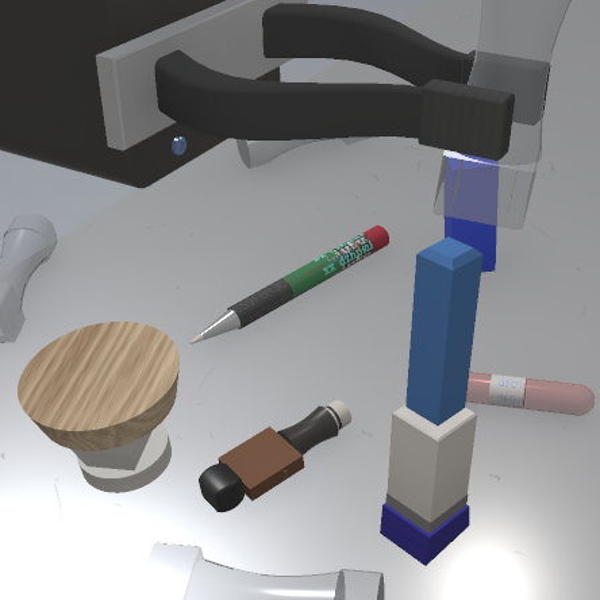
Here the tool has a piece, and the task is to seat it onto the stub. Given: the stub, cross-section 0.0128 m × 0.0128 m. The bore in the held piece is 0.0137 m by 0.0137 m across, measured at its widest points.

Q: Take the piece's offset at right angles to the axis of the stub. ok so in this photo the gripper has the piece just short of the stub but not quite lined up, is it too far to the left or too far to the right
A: too far to the right

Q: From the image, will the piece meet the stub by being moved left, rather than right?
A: Yes

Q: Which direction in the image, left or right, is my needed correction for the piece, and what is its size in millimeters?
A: Left, 7 mm

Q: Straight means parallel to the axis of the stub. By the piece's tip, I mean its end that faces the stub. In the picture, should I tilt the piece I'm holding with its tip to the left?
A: No

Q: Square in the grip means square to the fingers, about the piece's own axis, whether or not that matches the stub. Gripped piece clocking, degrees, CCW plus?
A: +16°

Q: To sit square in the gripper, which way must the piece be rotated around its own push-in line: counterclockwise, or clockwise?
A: It must be rotated clockwise, by 16 degrees.

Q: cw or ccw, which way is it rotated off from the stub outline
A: ccw

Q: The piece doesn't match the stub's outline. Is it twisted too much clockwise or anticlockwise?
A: anticlockwise

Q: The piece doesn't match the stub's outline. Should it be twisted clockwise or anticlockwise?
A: clockwise

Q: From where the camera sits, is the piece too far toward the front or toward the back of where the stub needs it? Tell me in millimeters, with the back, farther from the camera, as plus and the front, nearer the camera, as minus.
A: -8 mm

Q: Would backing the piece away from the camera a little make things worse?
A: No

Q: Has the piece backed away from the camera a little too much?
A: No
